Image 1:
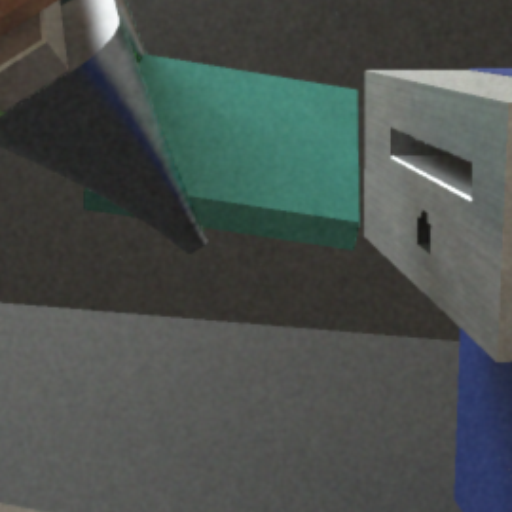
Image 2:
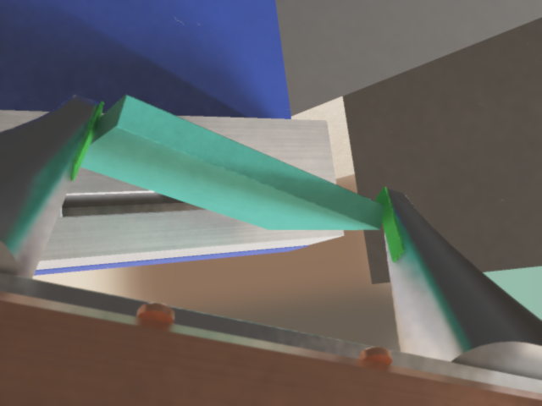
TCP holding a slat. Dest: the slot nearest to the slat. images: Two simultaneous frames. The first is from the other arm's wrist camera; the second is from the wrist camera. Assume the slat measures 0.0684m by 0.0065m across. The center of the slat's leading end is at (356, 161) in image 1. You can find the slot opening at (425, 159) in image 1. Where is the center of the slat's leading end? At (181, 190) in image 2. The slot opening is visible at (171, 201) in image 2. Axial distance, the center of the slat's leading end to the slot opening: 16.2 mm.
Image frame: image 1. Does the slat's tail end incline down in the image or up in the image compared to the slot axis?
up
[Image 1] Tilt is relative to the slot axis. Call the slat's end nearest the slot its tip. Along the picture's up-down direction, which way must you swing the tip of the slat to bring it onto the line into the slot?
Upward
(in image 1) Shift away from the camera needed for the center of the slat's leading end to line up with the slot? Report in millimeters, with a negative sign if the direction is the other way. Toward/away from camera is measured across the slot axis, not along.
0.0
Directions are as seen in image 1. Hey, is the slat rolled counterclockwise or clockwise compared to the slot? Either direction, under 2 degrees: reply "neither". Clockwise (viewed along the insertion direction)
clockwise
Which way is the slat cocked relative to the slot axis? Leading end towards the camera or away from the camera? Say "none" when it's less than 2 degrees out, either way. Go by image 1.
towards
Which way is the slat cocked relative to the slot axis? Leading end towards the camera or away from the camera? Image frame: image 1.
towards
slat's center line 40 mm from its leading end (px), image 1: (178, 132)
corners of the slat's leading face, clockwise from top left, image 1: (357, 89), (360, 222), (354, 250), (353, 113)
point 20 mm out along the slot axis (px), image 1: (339, 160)
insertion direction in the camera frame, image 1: [0.98, -0.04, 0.20]
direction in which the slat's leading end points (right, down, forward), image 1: [0.98, 0.14, 0.10]
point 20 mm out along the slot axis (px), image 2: (184, 187)
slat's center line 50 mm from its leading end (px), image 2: (264, 174)
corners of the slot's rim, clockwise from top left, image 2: (61, 195), (261, 188), (264, 206), (62, 216)
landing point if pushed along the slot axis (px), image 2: (170, 200)
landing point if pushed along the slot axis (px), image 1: (425, 159)
